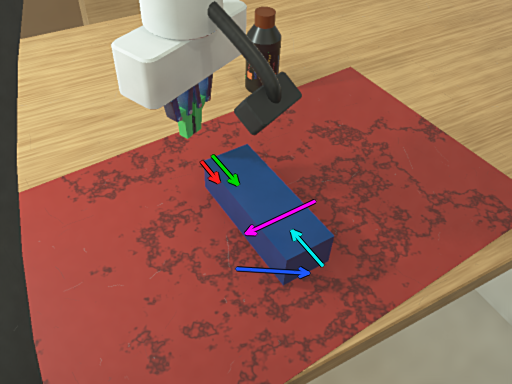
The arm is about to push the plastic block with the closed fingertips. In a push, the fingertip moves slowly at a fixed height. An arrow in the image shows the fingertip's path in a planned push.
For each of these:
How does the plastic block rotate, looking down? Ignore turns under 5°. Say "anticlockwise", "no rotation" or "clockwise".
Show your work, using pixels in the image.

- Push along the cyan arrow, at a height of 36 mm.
Center of mass: (263, 209)
Path: (322, 265) to (292, 231)
The line of the push goes through the center of mass.
That leaves almost no lever to turn it.
Answer: no rotation
